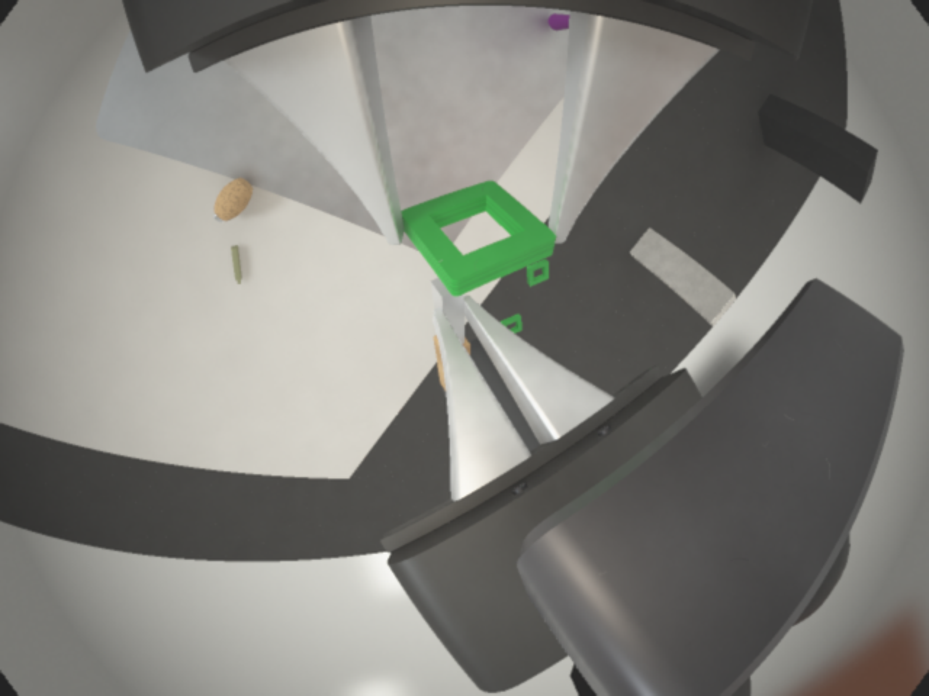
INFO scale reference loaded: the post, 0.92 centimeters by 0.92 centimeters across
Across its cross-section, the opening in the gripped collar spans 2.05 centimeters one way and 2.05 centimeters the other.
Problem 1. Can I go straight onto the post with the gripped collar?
No. Move the gripped collar 10.0 mm to the left and 5.4 mm away from the viewer. Then slide it straight on.
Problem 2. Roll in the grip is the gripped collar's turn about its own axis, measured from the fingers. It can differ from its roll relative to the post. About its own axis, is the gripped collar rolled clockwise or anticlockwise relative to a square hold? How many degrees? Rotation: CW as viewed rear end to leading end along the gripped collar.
anticlockwise, 31°
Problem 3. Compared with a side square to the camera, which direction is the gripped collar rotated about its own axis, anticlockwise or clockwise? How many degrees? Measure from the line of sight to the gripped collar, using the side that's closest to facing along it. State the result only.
anticlockwise, 32°
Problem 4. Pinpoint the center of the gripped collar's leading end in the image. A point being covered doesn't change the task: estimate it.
(475, 239)
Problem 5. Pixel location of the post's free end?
(446, 284)
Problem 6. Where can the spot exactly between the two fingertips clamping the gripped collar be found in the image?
(476, 234)
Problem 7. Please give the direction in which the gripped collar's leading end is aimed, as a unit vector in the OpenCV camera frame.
[0.01, 0.50, 0.86]
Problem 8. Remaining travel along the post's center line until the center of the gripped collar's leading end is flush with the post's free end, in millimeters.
26.9 mm
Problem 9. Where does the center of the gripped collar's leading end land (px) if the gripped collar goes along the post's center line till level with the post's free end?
(474, 294)
